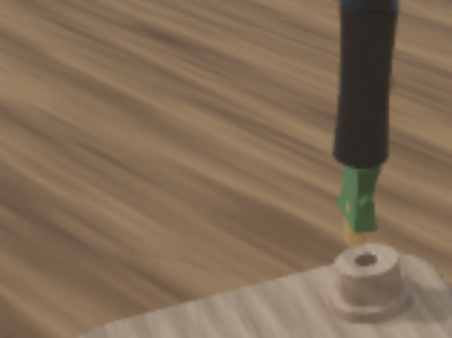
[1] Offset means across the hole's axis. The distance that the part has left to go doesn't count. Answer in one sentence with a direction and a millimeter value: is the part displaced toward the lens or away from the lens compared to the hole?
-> It is displaced 2.9 mm toward the lens.
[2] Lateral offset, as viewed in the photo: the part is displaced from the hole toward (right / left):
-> Left
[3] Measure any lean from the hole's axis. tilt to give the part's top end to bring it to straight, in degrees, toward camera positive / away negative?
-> -6°
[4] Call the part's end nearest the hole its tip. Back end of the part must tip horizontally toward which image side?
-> Left
